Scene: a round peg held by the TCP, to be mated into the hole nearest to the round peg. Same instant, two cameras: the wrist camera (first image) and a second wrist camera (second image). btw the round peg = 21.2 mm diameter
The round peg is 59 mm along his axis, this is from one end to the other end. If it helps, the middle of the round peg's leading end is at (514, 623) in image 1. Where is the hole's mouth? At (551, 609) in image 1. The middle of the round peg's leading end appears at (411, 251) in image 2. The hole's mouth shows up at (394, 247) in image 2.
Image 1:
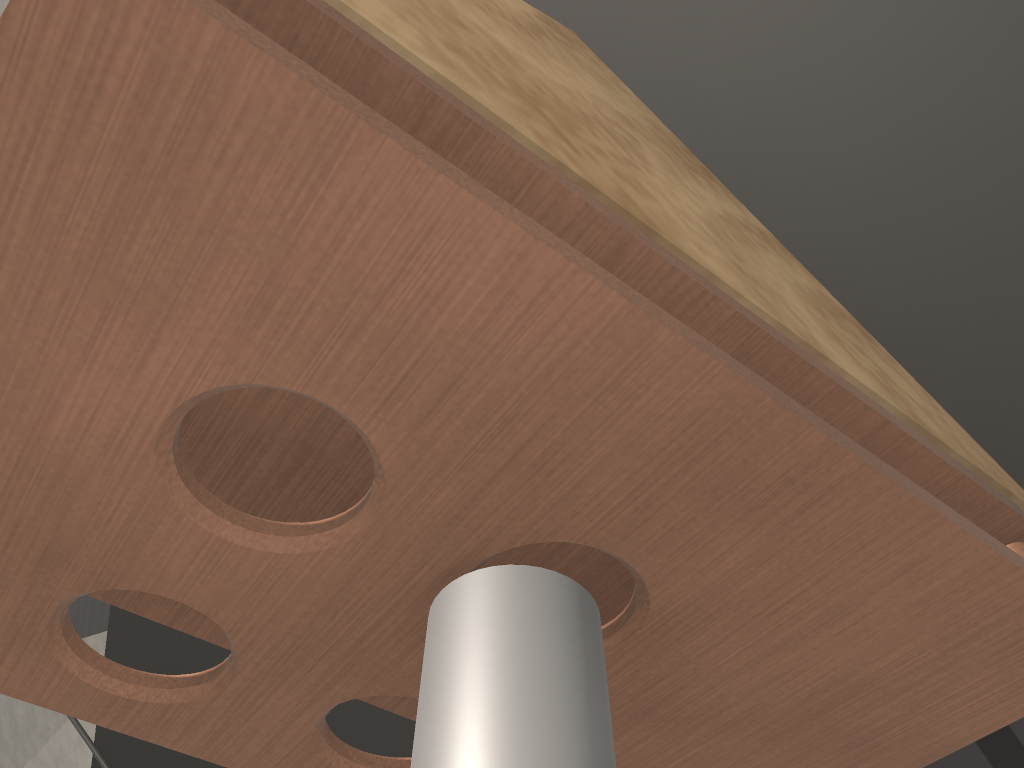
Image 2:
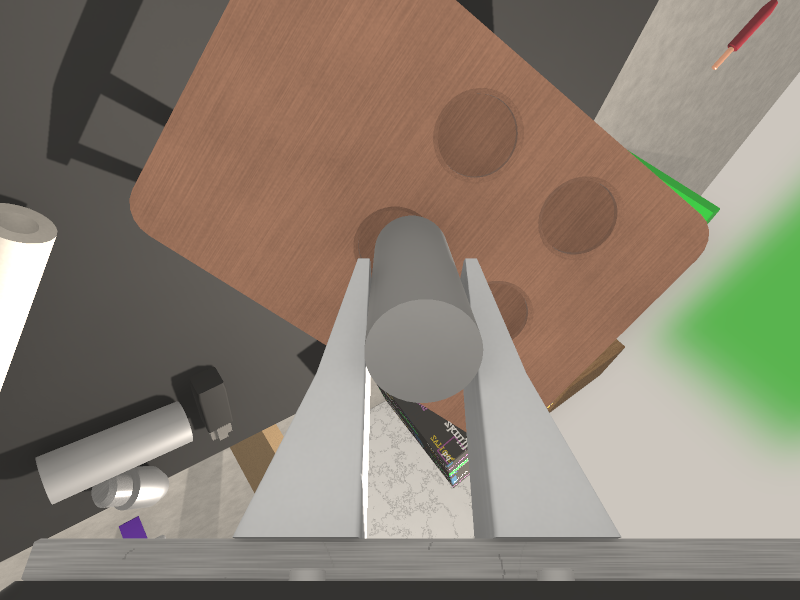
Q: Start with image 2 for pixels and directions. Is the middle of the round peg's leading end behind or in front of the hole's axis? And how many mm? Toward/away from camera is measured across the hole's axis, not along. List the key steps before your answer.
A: Image 2: leading end at (411, 251), hole at (394, 247)
Image 1: leading end at (514, 623), hole at (551, 609)
Let g be the gap along the axis, d the offset away from image 2's camera, and s the offset to the right in image 2
s ≈ 4.7 mm
In image 2 it looks 1.0 mm out along the axis: 0.29 g + 0.96 d - 0.06 s = 1.0
In image 1 it looks 1.5 mm out along the axis: 0.79 g - 0.61 d = 1.5
Solving: g = 2.4 mm, d = 0.6 mm
So: behind, 0.6 mm

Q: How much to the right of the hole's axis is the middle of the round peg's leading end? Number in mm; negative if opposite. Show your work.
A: Leading end at (411, 251), hole at (394, 247)
Gap along the axis ≈ 2.4 mm
Pushed straight in, it lands at (410, 249)
Its miss has a component of 15.9 px to the right
Scale that way ≈ 3.38 px/mm
Offset = 15.9 / 3.38 = 4.7 mm
So: 4.7

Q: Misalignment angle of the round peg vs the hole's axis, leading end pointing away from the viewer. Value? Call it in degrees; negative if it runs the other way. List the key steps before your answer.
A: Leading end at (411, 251)
50 mm back along its center line: (420, 330)
If it were straight, that would be at (419, 327)
The difference has a component of 4.0 px away from the viewer
At about 4.61 px/mm, that's 4.0 / 4.61 = 0.9 mm
Its tail end leans asin(0.9 / 50) = 1° that way, so its leading end points toward the viewer
So: -1

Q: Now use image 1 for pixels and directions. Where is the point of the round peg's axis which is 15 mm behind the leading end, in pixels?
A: (513, 739)

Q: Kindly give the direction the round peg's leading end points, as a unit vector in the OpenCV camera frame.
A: [0.01, -0.57, 0.82]

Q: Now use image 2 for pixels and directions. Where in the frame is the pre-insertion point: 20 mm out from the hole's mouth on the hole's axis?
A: (394, 270)

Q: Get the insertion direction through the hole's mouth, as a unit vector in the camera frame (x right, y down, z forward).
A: [0.00, -0.38, 0.93]

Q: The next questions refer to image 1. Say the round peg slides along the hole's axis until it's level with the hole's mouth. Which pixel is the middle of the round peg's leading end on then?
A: (514, 607)
